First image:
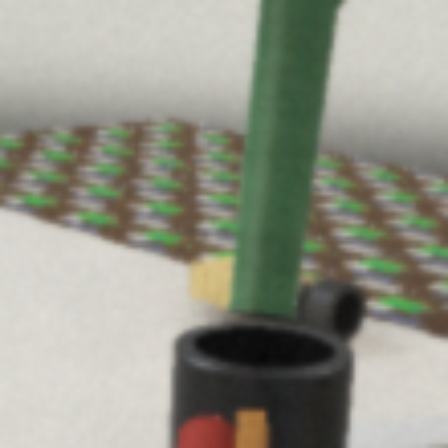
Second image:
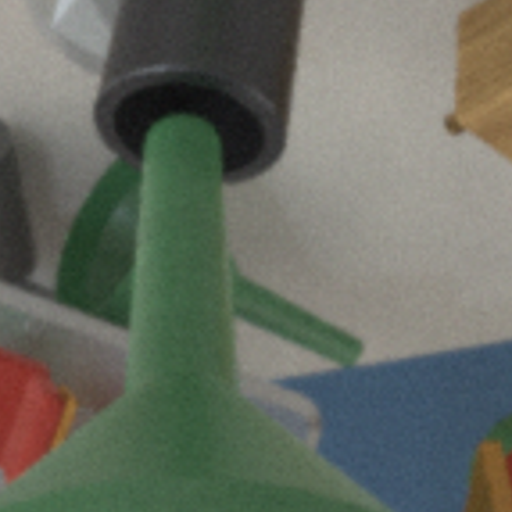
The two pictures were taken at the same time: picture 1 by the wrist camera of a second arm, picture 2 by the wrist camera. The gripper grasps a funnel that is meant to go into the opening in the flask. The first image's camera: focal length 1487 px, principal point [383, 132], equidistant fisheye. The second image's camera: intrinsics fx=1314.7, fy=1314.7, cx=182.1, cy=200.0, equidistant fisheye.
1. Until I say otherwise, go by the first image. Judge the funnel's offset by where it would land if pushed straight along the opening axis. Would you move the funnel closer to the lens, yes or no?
Yes
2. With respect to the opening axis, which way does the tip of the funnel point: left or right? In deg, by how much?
Left, 3°
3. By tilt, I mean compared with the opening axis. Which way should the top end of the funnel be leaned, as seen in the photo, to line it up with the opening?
Left
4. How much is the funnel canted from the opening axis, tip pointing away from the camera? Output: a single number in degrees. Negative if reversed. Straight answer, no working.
-21
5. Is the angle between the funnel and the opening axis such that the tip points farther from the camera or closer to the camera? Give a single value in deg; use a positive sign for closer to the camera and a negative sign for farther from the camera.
21
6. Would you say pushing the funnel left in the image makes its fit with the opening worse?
Yes
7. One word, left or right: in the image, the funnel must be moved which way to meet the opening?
right
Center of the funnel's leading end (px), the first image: [261, 315]
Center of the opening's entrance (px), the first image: [264, 346]
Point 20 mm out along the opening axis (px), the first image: [273, 215]
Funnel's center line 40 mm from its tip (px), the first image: [292, 57]
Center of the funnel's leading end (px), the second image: [182, 146]
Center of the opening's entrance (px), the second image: [188, 131]
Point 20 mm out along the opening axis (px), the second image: [165, 255]
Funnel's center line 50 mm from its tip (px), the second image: [182, 419]
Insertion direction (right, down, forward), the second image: [0.15, -0.83, 0.54]
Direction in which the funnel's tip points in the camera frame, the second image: [0.00, -0.60, 0.80]
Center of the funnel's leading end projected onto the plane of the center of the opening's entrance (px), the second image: [187, 121]
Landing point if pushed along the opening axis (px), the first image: [259, 342]
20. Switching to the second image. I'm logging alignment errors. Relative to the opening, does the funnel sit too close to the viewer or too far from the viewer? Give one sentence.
It sits too close to the viewer.
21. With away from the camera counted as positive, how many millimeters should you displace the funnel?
2 mm
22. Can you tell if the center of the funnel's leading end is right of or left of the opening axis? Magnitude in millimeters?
0 mm
